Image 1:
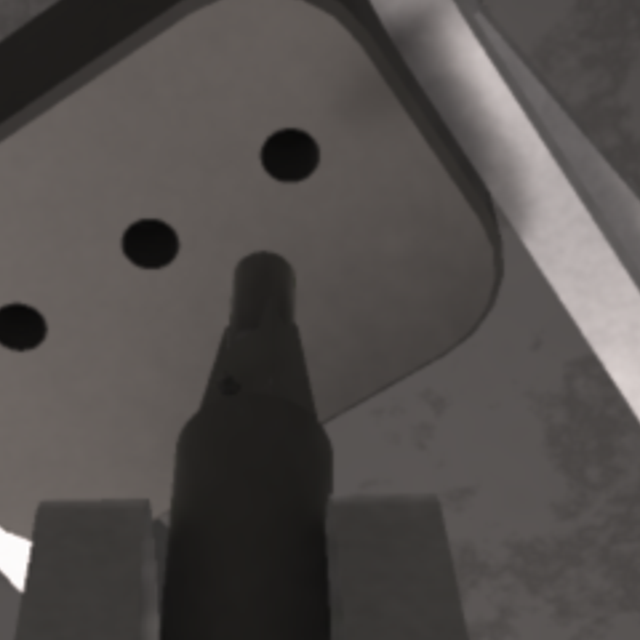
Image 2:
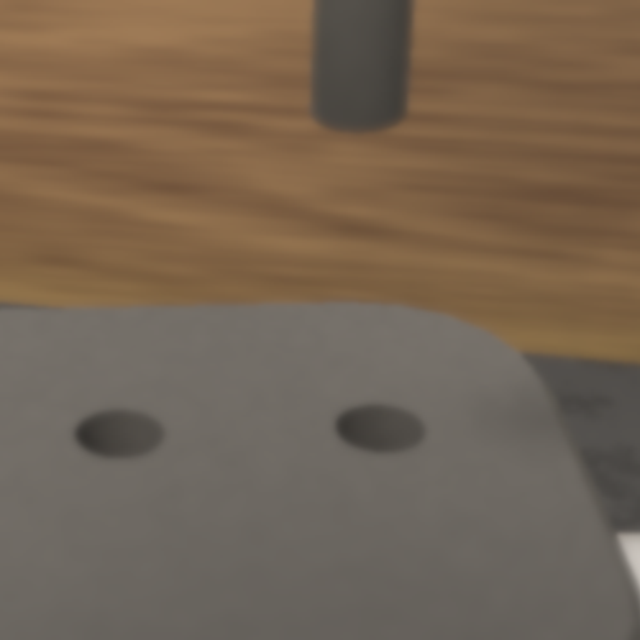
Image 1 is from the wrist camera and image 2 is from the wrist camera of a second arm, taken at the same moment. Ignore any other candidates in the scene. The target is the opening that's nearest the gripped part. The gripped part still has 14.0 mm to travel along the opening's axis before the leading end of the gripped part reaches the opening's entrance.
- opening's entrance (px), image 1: (290, 155)
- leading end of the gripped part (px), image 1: (264, 277)
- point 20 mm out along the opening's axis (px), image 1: (302, 318)
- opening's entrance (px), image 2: (380, 428)
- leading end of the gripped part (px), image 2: (358, 115)
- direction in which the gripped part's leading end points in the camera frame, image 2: [0.05, 0.80, 0.60]
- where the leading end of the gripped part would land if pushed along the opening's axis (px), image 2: (330, 423)
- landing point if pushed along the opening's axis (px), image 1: (259, 167)
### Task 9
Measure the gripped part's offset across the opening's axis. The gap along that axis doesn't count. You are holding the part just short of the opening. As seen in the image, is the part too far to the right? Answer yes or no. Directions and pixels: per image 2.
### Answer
No
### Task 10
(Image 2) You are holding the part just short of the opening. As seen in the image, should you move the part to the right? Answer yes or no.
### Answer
Yes
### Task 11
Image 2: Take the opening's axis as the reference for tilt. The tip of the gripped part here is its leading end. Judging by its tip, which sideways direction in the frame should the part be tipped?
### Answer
Left
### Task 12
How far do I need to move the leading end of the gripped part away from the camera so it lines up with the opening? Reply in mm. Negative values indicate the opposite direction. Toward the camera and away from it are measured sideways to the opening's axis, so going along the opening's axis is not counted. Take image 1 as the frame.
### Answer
-1
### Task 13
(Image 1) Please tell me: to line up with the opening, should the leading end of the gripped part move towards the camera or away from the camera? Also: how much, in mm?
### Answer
1 mm towards
